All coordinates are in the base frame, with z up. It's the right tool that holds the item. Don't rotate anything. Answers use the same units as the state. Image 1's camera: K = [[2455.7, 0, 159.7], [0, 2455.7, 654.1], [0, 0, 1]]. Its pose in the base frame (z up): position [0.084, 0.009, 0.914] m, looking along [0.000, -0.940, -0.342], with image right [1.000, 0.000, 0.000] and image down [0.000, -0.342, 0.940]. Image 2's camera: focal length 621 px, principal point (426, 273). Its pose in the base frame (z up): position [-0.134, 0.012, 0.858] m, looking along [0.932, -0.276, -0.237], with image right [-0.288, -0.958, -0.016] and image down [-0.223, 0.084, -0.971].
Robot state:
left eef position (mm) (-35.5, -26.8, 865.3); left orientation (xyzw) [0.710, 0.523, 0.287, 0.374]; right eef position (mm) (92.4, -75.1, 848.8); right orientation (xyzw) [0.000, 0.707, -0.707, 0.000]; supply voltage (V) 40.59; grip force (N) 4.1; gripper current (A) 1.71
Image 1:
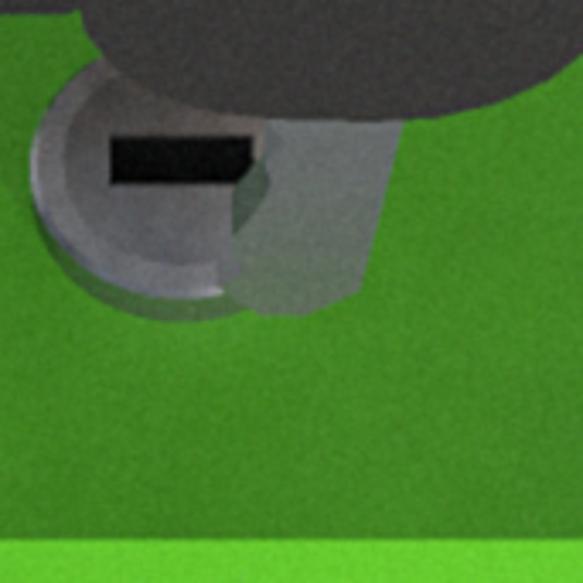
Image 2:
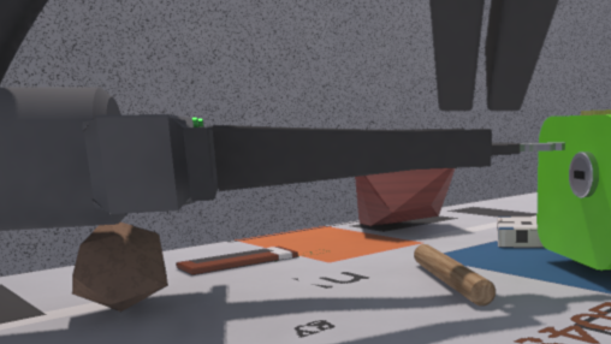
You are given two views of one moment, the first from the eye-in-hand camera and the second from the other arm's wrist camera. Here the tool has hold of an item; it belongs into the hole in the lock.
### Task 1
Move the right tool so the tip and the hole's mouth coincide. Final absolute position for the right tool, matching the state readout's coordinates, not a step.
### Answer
(86.9, -79.3, 837.7)
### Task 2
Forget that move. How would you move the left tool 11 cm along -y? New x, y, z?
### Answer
(-35.5, -136.8, 865.3)
